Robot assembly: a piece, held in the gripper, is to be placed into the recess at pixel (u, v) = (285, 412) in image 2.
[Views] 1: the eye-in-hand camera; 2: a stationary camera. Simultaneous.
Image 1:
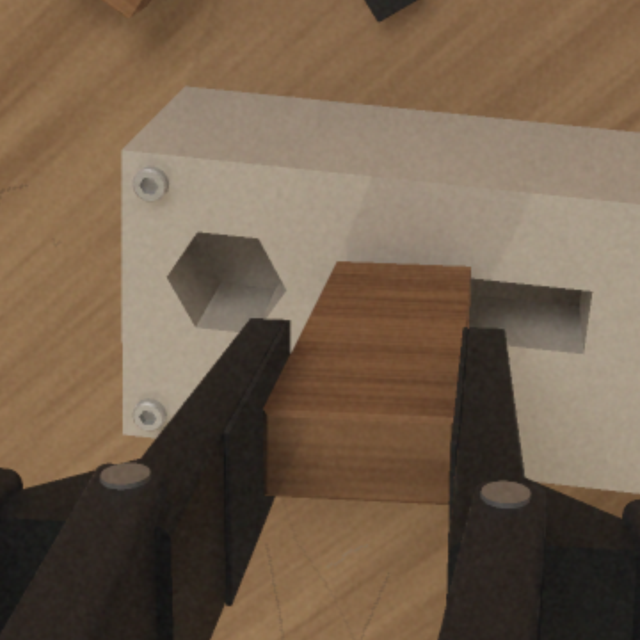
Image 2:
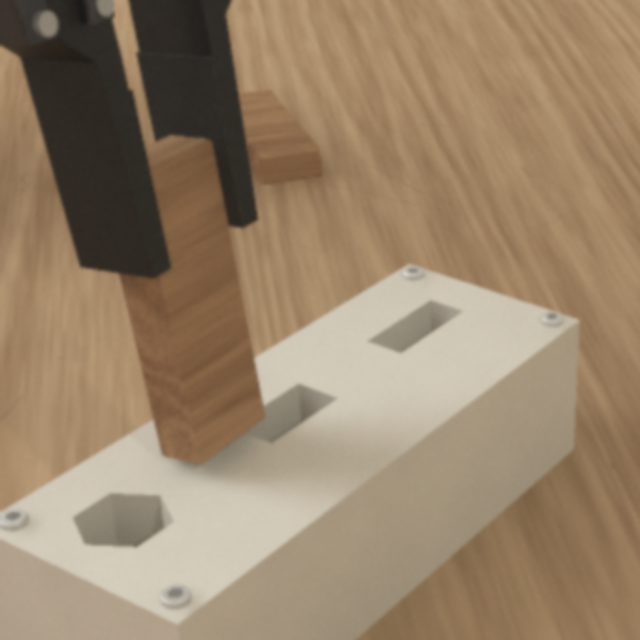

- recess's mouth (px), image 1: [519, 315]
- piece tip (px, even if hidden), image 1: [403, 294]
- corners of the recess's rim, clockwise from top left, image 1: [453, 276], [592, 291], [583, 354], [447, 339]
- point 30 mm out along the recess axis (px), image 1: [518, 399]
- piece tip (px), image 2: [215, 438]
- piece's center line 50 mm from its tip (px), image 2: [172, 239]
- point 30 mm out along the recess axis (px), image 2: [277, 304]
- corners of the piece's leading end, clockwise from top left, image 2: [166, 457], [228, 413], [262, 420], [201, 464]
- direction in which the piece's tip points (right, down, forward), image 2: [0.07, 0.88, 0.47]
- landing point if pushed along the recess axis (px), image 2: [216, 447]
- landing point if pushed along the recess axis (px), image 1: [404, 288]
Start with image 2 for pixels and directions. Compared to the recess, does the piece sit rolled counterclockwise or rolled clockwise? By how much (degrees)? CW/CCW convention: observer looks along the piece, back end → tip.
counterclockwise, 4°
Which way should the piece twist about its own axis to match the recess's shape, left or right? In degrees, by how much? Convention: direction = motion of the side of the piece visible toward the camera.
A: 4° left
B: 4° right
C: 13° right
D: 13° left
A
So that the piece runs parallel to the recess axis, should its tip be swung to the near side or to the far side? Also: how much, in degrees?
far side, 6°
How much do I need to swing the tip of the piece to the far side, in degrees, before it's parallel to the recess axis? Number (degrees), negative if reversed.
6
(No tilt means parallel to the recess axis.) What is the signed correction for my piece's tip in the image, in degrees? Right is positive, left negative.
-6°
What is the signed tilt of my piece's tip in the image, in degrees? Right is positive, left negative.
6°
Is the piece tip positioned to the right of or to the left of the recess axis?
left
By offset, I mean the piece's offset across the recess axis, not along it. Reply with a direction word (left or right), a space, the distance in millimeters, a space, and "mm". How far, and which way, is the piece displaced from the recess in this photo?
left 16.8 mm
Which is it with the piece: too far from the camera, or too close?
Too close to the camera, 13.0 mm.
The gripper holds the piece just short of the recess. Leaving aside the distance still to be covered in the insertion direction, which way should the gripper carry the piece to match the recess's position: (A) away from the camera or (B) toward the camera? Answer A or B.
A
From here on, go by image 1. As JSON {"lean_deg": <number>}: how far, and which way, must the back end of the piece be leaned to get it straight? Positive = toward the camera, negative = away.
{"lean_deg": -8}
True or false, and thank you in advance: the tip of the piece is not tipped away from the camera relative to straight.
False
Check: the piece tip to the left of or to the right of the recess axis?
left
